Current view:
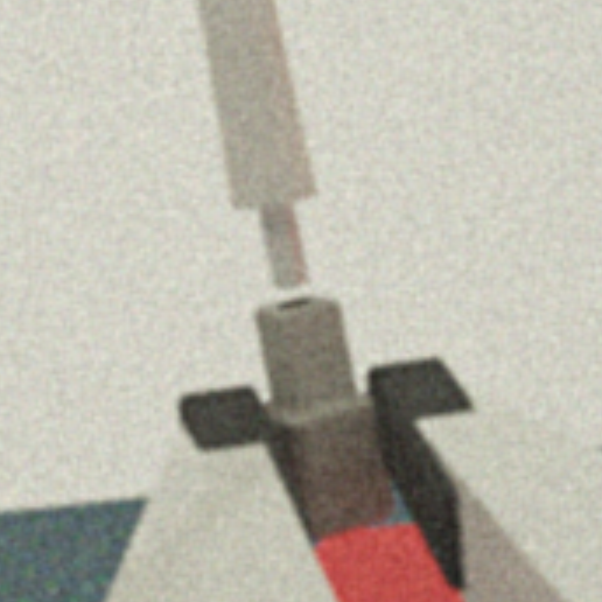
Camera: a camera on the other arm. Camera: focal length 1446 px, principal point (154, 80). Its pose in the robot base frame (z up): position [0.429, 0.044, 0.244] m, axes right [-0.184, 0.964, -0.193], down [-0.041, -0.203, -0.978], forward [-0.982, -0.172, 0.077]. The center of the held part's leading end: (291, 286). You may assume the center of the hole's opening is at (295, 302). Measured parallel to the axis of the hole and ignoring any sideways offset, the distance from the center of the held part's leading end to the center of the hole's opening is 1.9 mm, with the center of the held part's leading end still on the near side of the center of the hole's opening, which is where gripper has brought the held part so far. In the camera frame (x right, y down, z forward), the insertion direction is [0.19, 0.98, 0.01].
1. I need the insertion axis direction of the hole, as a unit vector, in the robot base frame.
[-0.08, -0.02, -1.00]
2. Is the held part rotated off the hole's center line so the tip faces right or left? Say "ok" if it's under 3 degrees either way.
ok
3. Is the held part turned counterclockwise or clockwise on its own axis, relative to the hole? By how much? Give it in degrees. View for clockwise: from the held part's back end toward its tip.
Can't tell exactly from this view: probably between 33.0 degrees clockwise and 11.0 degrees counterclockwise. A closer look or another angle would help.
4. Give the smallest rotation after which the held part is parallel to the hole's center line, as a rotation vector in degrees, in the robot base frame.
[0, 0, 0]
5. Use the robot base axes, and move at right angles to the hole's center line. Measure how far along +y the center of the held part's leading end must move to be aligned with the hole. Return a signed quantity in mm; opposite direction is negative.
0
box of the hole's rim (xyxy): [277, 298, 313, 307]
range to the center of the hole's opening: 15.9 cm
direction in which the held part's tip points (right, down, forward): [0.19, 0.98, 0.01]
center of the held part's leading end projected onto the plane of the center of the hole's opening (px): (294, 303)
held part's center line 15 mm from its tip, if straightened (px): (264, 149)
